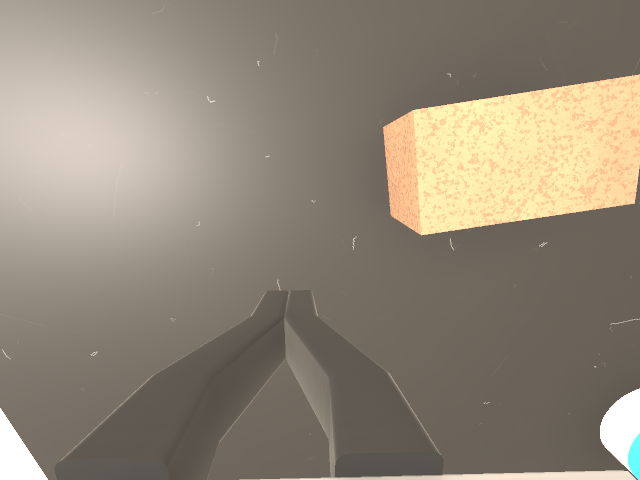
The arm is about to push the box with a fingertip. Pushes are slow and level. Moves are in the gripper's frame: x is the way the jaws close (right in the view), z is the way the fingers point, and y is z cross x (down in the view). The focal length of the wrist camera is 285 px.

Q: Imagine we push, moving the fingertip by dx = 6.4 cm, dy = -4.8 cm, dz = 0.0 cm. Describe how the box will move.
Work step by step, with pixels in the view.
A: The push goes from (289, 311) to (468, 183).
In the view, it goes mostly right.
The center of mass is at (492, 160). Projected to the push's height, it's at (507, 159).
The push's line passes through the center of mass.
Pushing right, through the center of mass, slides it with almost no turn.
Answer: It slides along with almost no turn.
